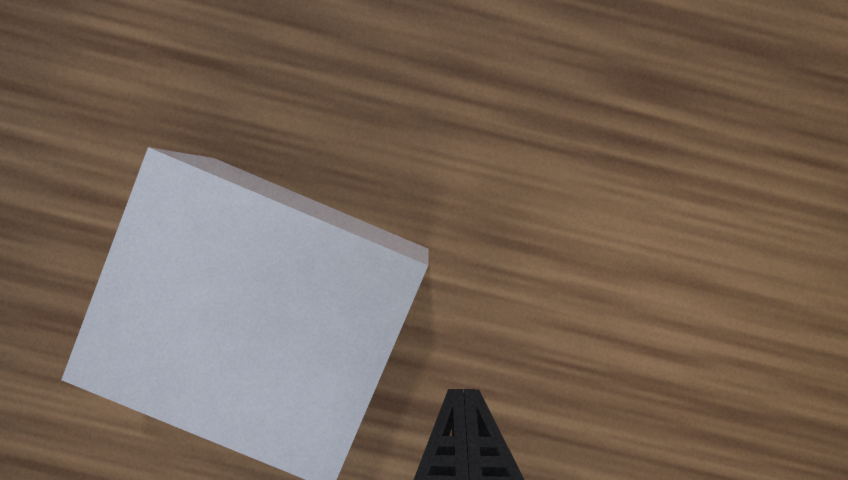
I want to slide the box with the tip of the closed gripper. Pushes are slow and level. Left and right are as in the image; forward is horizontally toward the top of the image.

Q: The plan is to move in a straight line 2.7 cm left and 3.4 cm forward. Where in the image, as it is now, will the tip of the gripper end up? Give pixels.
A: [359, 272]

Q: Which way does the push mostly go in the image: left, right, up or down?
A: up

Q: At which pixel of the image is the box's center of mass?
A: [266, 306]

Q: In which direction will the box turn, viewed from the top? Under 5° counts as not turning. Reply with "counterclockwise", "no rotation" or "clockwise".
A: counterclockwise

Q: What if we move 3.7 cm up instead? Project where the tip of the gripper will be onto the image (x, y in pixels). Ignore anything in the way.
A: [475, 475]

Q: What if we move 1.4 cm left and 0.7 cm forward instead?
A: [408, 374]
